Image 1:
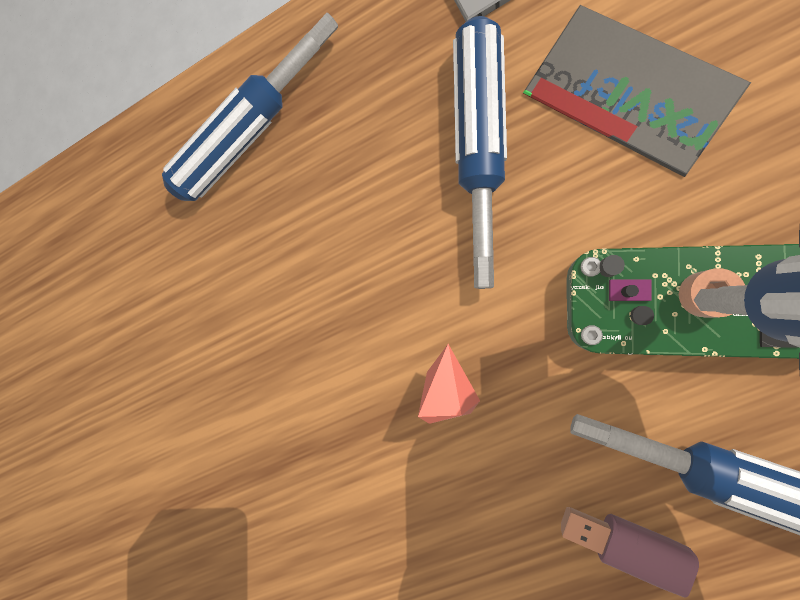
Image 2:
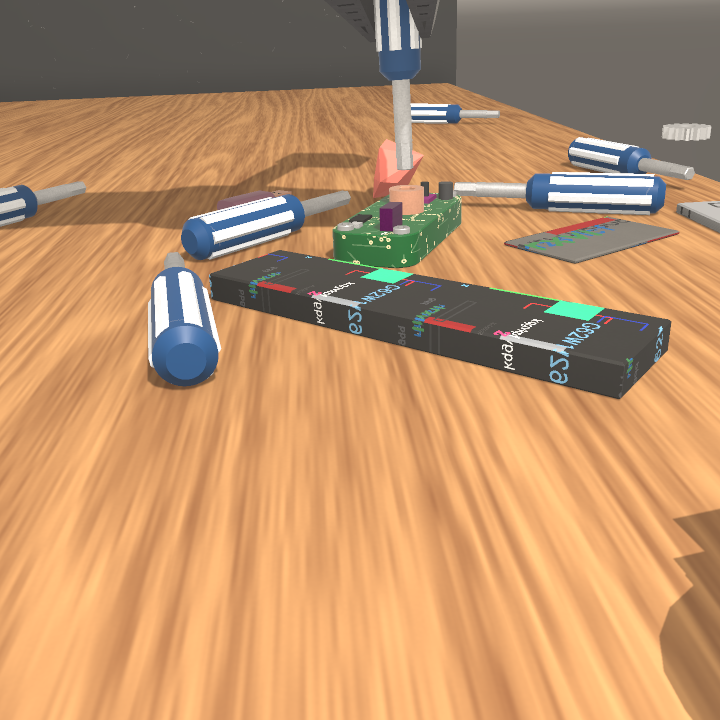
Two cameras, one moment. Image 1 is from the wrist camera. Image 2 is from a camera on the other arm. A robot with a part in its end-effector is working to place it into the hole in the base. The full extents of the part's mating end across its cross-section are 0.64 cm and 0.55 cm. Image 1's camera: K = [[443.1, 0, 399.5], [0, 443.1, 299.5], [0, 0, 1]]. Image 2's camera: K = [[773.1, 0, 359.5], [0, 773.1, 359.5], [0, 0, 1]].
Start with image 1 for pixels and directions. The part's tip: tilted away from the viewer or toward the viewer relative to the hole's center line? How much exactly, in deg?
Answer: 1 deg away
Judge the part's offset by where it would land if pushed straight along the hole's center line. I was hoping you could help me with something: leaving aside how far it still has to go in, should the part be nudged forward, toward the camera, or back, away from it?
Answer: back
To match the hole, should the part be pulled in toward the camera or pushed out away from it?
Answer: Pushed out
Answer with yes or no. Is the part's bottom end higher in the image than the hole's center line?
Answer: No
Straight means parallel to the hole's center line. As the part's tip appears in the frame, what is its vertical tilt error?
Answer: Tip tilted up
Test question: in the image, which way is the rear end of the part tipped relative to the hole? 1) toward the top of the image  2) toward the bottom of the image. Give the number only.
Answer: 2
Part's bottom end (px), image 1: (706, 300)
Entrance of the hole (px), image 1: (718, 292)
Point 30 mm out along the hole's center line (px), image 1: (788, 284)
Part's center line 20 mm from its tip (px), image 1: (748, 300)
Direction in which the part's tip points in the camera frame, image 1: [0.24, 0.00, 0.97]
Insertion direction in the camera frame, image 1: [0.23, 0.04, 0.97]
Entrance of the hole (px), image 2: (406, 188)
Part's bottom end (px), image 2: (405, 169)
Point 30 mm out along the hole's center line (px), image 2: (405, 104)
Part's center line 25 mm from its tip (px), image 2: (401, 99)
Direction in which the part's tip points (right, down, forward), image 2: [0.07, 0.92, 0.38]
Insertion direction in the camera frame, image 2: [0.04, 0.92, 0.39]
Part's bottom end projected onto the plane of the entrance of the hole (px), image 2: (405, 185)
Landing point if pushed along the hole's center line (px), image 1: (696, 300)
